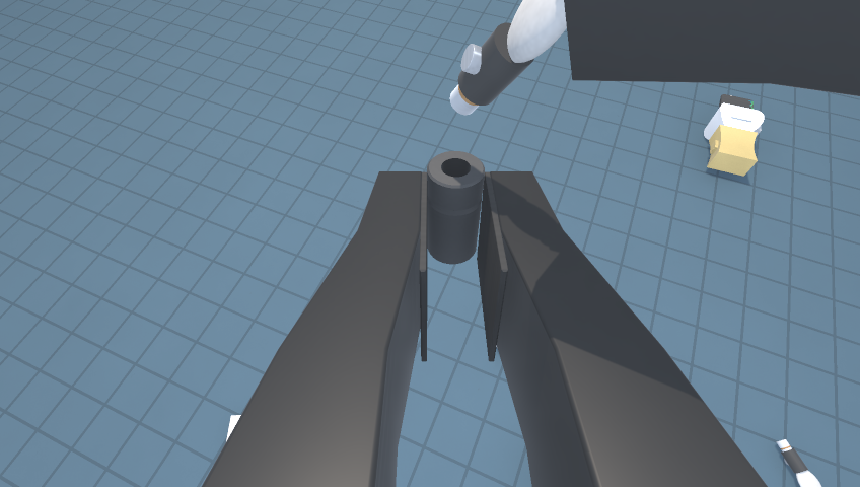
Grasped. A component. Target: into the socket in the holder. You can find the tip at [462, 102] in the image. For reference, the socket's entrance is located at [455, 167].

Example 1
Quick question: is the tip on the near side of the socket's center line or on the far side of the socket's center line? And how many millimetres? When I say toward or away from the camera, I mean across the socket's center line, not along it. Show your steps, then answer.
Tip at [462, 102], socket at [455, 167]
Gap along the axis ≈ 12.7 mm
Pushed straight in, it lands at [458, 160]
Its miss has a component of 6.6 px to the far side
Scale that way ≈ 3.24 px/mm
Offset = 6.6 / 3.24 = 2.0 mm
=> Far side, 2.0 mm
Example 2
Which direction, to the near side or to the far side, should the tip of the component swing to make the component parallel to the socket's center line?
Near side
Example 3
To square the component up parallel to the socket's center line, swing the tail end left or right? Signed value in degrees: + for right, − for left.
-26
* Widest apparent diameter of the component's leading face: 29 px
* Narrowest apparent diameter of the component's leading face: 22 px
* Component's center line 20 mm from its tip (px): [531, 26]
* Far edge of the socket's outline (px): [456, 158]
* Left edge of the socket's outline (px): [441, 166]
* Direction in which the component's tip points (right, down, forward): [-0.41, 0.25, 0.88]
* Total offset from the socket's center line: 2.1 mm
